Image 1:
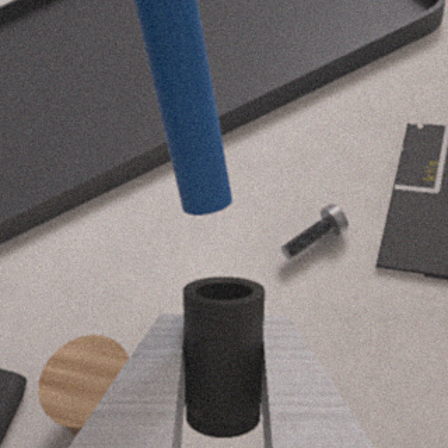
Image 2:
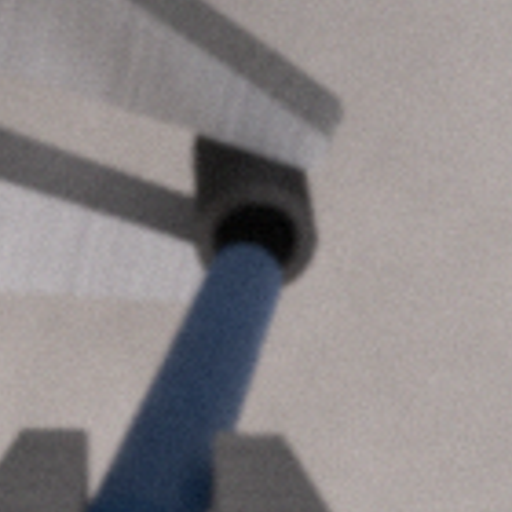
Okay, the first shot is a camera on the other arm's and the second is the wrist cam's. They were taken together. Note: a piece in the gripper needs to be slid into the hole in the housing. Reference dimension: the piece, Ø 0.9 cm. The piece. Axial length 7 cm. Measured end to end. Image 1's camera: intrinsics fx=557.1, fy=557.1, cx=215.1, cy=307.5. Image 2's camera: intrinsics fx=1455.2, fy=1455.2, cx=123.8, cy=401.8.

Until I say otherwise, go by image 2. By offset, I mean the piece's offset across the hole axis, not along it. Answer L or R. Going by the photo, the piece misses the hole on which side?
L
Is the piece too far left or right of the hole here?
left
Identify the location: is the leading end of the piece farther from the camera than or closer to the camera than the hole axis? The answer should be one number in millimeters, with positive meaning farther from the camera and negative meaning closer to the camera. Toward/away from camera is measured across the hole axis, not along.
-3.8
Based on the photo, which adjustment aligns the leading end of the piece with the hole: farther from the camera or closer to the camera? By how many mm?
3.8 mm farther
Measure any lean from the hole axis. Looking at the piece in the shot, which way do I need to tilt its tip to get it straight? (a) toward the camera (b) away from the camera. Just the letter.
a
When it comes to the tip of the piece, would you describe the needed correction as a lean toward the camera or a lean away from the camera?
Toward
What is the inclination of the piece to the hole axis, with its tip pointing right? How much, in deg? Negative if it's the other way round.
+7.8
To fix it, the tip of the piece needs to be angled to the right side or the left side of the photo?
It needs to be angled to the left side.
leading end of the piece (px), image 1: [207, 204]
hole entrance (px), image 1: [223, 289]
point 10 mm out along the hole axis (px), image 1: [224, 238]
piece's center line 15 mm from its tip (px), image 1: [189, 118]
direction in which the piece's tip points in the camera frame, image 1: [0.18, 0.82, 0.55]
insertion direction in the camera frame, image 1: [0.00, 0.93, 0.37]
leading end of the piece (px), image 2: [244, 282]
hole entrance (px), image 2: [255, 241]
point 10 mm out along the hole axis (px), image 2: [259, 279]
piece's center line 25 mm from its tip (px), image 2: [215, 352]
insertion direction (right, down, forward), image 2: [0.03, -0.56, 0.83]
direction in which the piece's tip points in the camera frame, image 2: [0.19, -0.36, 0.91]
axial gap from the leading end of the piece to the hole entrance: 17.0 mm
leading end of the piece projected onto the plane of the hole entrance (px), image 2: [239, 216]
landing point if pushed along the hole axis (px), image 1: [207, 294]
